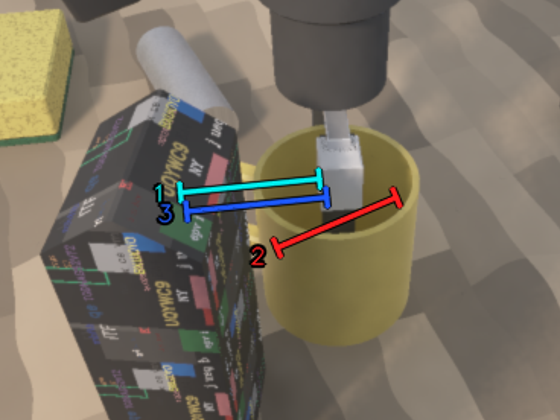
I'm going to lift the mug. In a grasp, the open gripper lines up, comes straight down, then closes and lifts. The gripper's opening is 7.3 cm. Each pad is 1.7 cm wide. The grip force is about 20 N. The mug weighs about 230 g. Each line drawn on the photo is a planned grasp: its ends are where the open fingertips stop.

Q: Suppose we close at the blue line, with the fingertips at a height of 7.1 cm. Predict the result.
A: It's held firmly, and lifts cleanly.
